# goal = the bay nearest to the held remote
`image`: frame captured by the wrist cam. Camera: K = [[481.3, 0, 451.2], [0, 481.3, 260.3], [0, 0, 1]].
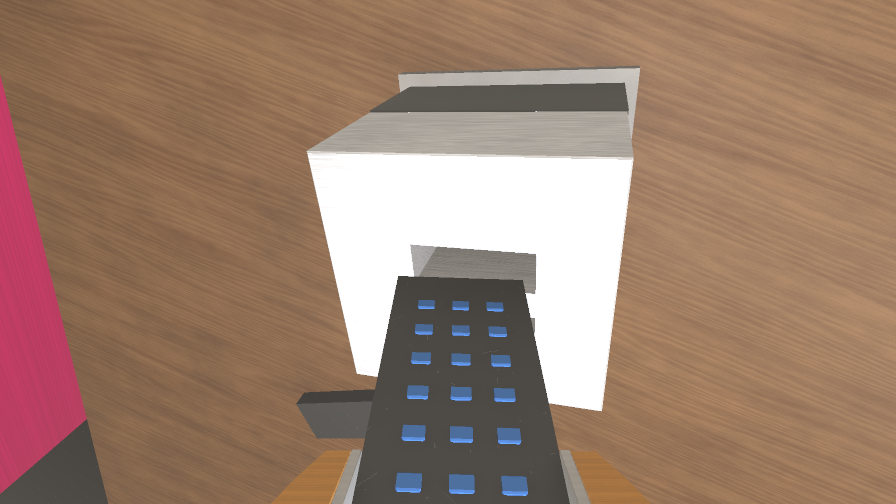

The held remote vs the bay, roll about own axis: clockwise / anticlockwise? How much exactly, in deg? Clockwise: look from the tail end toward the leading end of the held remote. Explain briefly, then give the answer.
Across its leading end, its midline runs from (401, 290) to (517, 294)
Matched to the bay, that would run from (401, 295) to (518, 289)
So it's rolled about 6° clockwise
Answer: clockwise, 6°
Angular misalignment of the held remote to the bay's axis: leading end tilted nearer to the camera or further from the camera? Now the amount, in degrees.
further, 6°
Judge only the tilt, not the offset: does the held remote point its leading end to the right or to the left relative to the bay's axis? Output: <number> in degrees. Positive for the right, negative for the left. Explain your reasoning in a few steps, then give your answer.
Leading end at (459, 292)
50 mm back along its center line: (459, 404)
If it were straight, that would be at (410, 400)
The difference has a component of 46.2 px to the right
At about 3.92 px/mm, that's 46.2 / 3.92 = 11.8 mm
Its tail end leans asin(11.8 / 50) = 14° that way, so its leading end points to the left
Answer: -14
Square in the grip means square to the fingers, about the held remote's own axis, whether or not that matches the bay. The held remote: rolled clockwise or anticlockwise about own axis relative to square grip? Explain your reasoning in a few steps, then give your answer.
Across its leading end, its midline runs from (401, 290) to (517, 294)
Square in the fingers, that would run from (401, 293) to (517, 292)
So it's rolled about 2° clockwise
Answer: clockwise
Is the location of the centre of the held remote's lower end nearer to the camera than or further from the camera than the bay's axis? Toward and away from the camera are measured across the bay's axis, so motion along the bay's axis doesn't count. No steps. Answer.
further
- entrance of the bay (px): (472, 269)
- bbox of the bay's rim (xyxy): [410, 244, 536, 294]
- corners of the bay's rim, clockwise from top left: (410, 244), (536, 253), (535, 294), (414, 282)
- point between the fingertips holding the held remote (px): (460, 474)
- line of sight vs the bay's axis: 34°
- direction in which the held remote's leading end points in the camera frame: [0.01, -0.51, 0.86]
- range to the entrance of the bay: 16.9 cm
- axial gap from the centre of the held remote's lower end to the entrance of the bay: 8.2 mm
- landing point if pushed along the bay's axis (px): (465, 280)
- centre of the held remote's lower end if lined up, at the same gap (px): (466, 281)
